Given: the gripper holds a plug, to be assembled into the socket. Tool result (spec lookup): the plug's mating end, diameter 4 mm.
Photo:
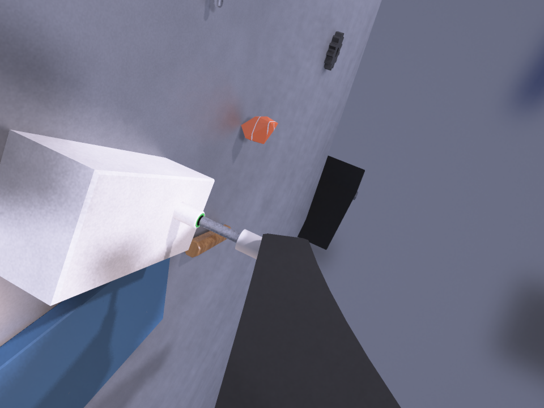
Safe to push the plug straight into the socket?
Yes. It's lined up and straight, so push it straight in.
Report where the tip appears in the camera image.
[200, 220]
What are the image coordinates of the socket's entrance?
[200, 220]
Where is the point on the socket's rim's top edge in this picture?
[202, 215]
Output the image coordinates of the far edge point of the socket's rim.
[202, 221]
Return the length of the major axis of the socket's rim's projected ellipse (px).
12 px
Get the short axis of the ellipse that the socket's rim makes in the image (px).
4 px
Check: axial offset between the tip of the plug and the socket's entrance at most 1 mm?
yes
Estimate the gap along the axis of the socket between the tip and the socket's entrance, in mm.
0 mm
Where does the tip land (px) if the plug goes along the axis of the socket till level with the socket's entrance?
[200, 220]
